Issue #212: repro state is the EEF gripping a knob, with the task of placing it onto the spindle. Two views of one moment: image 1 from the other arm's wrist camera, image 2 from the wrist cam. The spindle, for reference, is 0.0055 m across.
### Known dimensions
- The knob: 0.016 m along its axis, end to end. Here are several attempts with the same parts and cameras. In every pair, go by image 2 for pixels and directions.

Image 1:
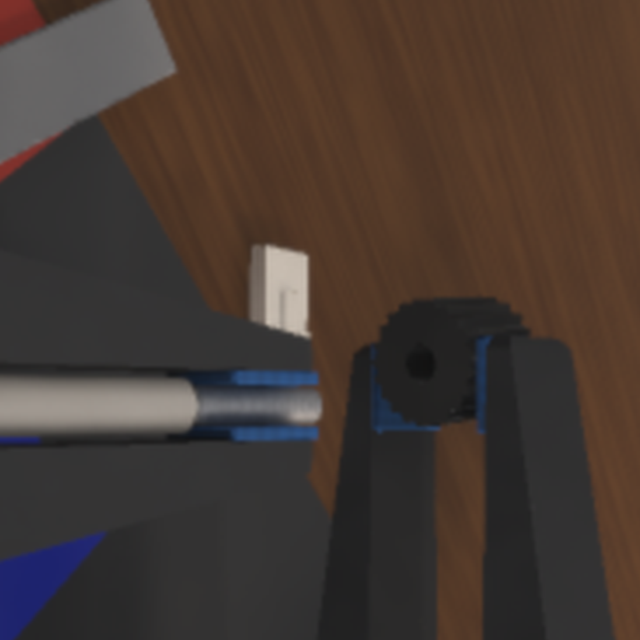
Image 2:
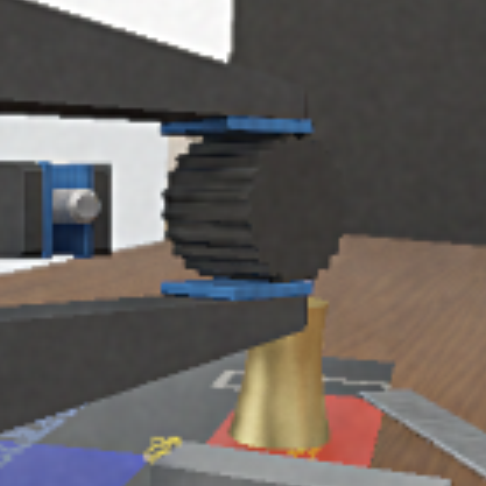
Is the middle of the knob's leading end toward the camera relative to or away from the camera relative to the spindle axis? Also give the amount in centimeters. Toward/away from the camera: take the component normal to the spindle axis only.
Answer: Away, 0.65 cm
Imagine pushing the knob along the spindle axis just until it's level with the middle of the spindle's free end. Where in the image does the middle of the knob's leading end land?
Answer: x=122, y=207

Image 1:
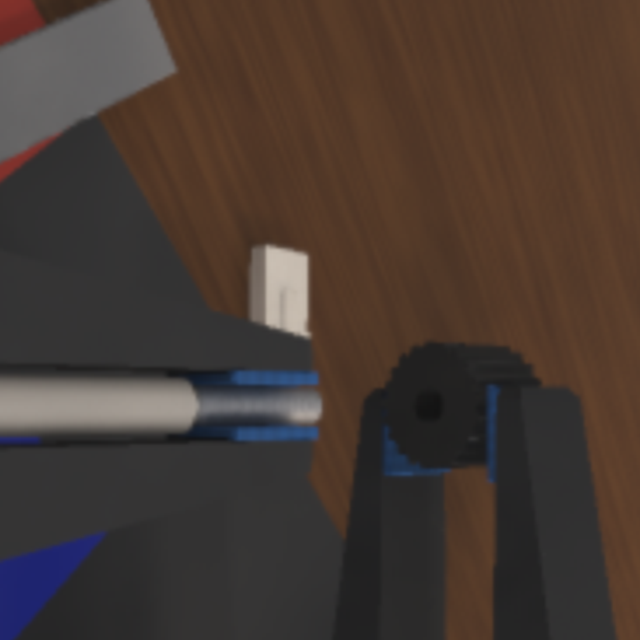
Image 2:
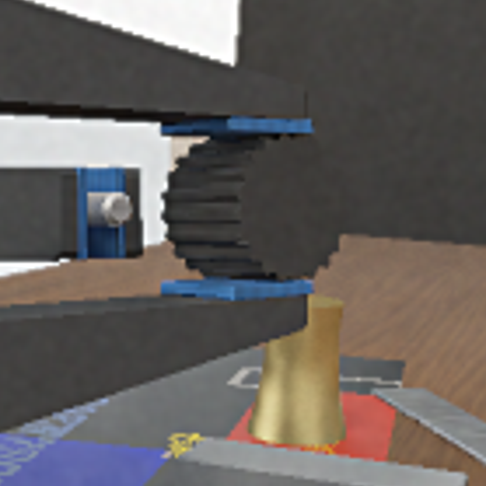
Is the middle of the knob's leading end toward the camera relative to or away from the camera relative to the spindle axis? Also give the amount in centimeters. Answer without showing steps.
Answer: 0.00 cm
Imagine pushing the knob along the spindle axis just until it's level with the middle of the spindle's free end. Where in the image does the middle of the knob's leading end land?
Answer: x=120, y=209

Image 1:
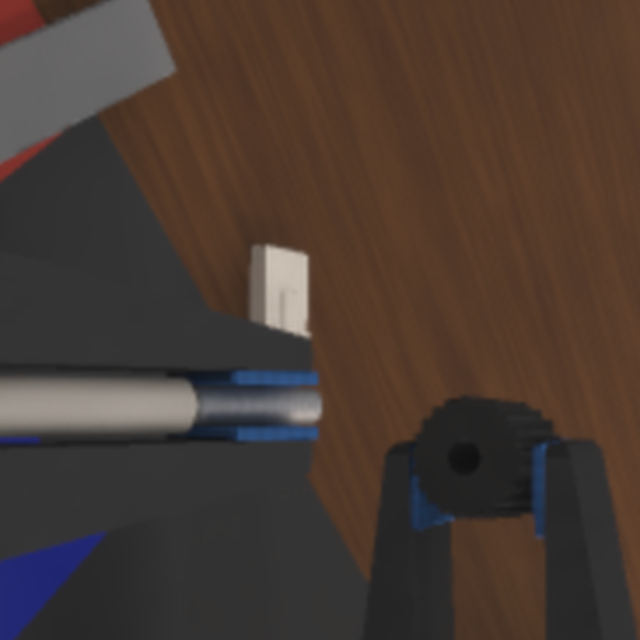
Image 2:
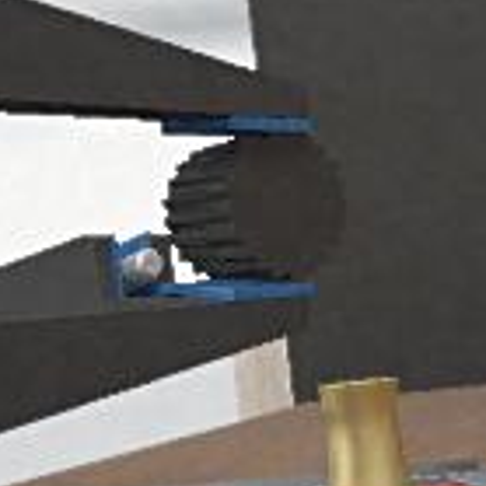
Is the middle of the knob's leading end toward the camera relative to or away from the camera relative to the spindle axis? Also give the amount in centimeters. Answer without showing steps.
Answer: Toward, 0.79 cm
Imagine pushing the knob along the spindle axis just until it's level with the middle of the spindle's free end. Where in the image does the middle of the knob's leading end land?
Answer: x=109, y=264

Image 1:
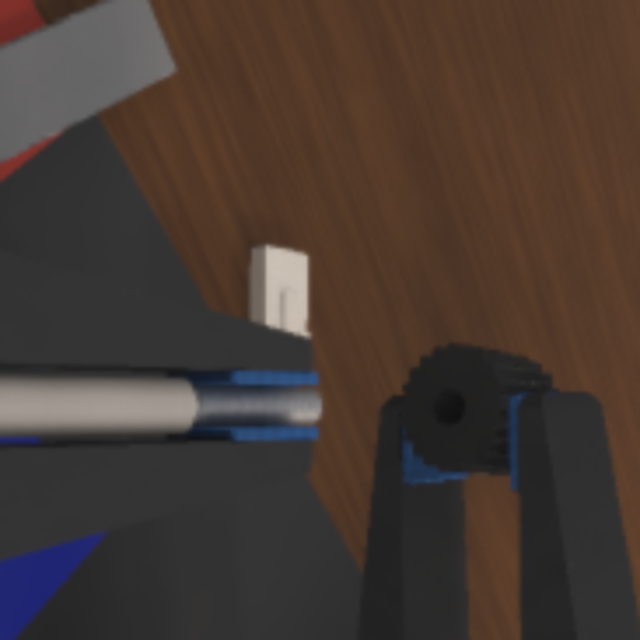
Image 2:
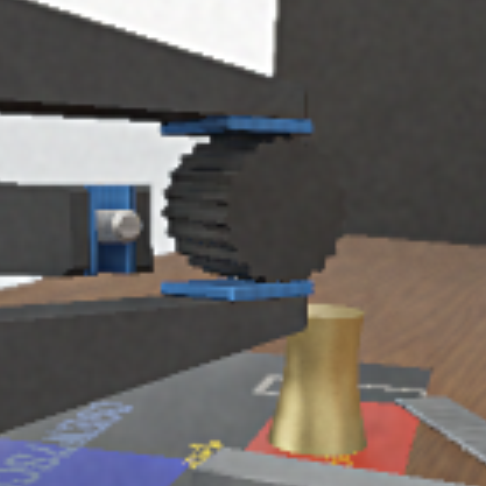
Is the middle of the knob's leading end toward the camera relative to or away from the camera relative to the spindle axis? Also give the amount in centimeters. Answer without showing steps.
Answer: Toward, 0.03 cm
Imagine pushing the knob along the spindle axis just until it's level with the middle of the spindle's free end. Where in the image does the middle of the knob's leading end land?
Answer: x=128, y=206
